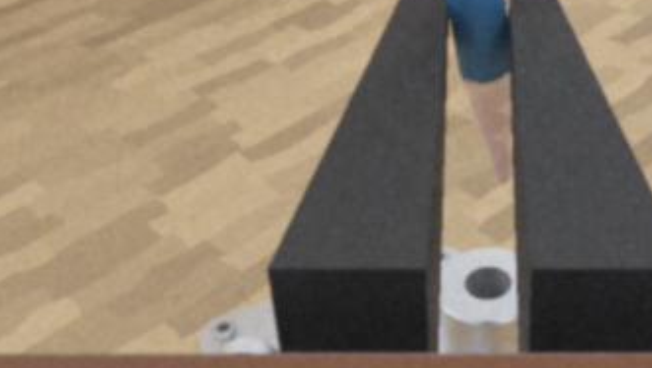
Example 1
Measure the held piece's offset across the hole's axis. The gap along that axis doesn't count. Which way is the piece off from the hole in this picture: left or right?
right
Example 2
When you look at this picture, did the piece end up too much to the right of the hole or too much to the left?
right
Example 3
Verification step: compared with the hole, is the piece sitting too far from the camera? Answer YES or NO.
NO
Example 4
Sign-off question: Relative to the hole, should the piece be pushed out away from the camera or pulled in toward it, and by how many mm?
Out away from the camera, 4.4 mm
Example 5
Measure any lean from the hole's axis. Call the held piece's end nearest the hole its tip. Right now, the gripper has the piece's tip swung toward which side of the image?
Right
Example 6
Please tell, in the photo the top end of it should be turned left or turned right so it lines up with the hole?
right
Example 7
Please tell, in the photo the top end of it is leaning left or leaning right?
left
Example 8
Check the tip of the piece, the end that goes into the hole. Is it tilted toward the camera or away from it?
Away from it
